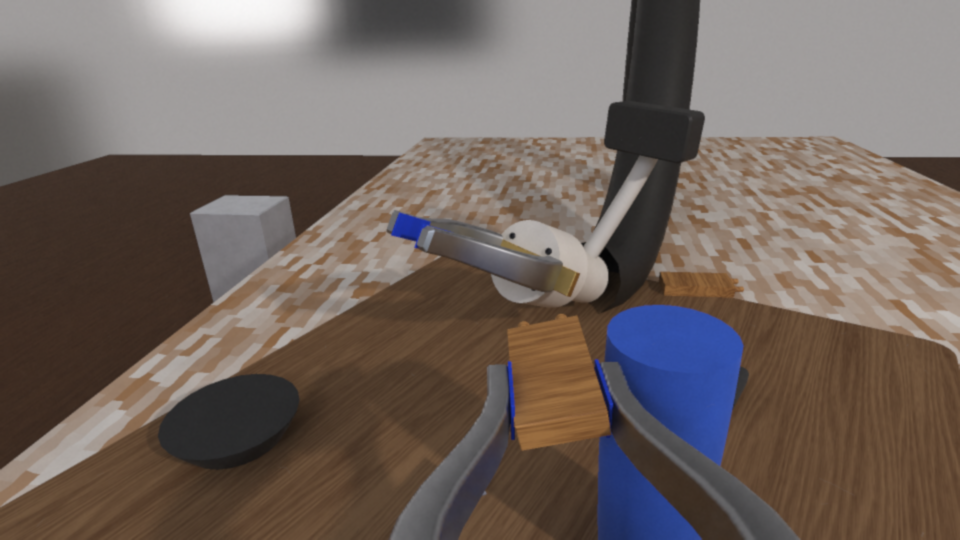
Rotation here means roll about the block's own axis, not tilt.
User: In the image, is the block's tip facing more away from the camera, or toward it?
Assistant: away
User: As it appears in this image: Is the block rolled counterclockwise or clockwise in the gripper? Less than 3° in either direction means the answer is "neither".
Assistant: counterclockwise
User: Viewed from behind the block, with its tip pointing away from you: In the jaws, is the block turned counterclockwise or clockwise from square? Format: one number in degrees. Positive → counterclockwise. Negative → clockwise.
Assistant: 11
